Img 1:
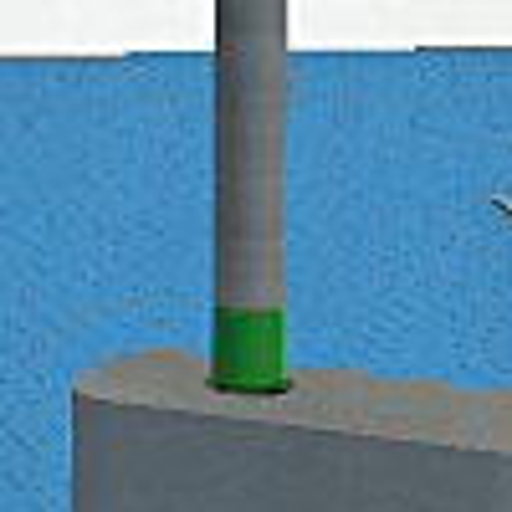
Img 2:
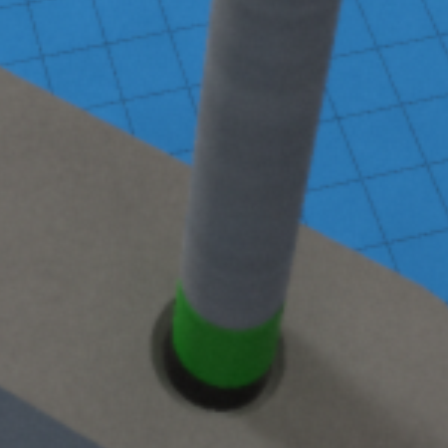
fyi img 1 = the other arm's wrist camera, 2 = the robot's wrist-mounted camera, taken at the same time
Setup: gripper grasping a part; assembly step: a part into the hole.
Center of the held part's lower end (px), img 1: (246, 384)
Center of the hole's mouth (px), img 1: (249, 383)
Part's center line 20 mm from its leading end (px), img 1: (248, 236)
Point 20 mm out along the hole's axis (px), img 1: (254, 237)
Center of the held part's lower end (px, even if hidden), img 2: (224, 340)
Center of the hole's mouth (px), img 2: (218, 350)
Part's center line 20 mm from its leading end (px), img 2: (241, 224)
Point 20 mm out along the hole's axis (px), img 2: (231, 235)
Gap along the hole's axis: 0.2 mm
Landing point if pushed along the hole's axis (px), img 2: (223, 341)
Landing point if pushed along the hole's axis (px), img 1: (246, 385)

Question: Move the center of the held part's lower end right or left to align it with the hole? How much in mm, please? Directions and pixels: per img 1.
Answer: 0.4 mm right

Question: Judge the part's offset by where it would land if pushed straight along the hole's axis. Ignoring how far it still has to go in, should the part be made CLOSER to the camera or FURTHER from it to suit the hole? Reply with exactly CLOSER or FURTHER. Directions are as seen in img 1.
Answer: FURTHER

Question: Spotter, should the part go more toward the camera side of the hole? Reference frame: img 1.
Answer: No

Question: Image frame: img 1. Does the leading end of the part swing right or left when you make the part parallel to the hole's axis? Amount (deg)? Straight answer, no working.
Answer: 0.8° left

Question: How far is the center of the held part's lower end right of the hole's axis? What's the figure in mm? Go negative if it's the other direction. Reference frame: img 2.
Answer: 0.4
